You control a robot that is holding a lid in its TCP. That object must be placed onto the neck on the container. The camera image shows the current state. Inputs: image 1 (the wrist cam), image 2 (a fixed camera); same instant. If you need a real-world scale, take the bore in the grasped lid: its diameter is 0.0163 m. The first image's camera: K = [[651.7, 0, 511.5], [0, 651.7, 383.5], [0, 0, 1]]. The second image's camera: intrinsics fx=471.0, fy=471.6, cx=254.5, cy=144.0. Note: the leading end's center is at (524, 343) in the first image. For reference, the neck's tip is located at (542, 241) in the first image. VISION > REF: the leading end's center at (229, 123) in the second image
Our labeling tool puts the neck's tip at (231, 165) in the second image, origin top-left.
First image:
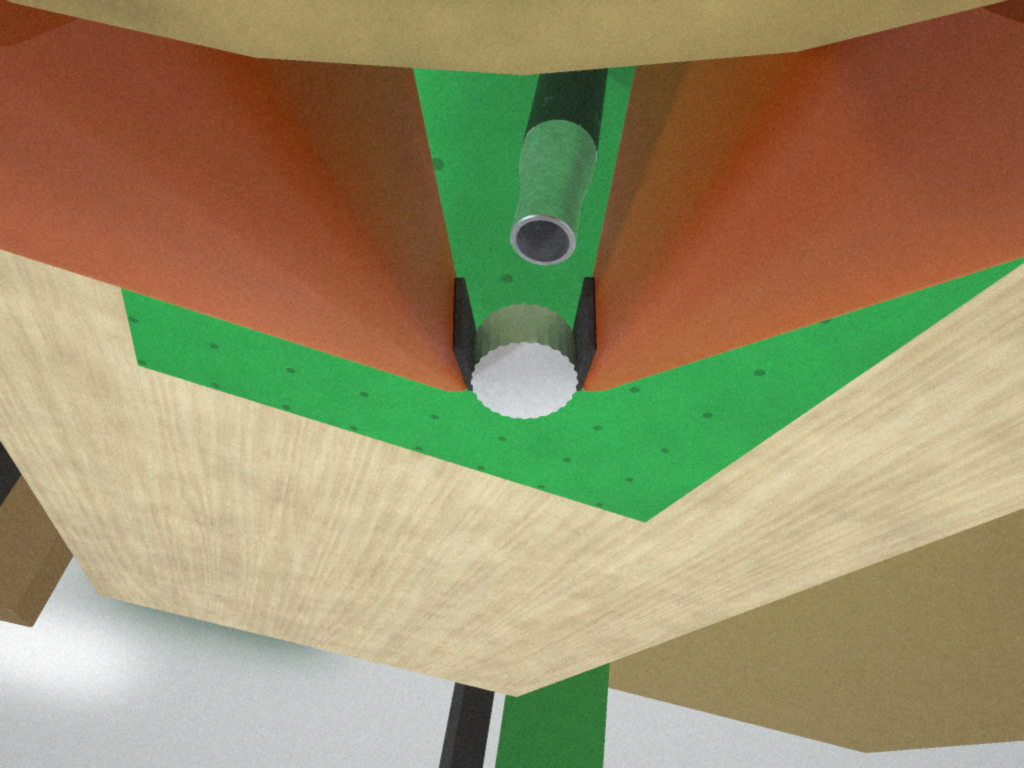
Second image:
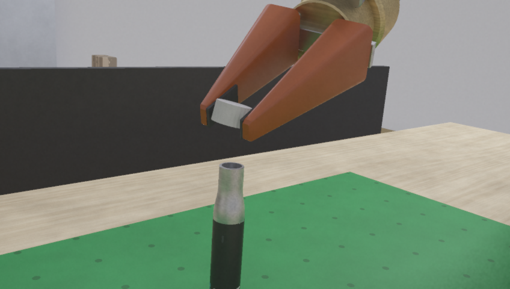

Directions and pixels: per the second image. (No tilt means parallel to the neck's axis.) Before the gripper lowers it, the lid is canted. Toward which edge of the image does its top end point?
Right
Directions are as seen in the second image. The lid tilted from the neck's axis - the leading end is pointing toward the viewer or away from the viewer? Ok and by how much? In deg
toward, 4°
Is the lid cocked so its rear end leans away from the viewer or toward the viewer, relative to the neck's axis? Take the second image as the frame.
away
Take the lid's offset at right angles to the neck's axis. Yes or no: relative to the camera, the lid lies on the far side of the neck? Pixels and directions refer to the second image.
No
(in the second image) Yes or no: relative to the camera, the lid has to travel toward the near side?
No
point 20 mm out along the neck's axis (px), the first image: (530, 305)
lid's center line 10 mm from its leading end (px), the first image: (524, 376)
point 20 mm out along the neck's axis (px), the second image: (233, 132)
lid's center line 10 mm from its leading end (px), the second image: (233, 106)
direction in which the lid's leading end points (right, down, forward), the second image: [-0.27, 0.95, 0.15]
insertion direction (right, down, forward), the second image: [-0.07, 0.97, 0.24]
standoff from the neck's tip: 26.2 mm
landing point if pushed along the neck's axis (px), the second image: (226, 167)
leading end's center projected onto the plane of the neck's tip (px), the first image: (540, 258)
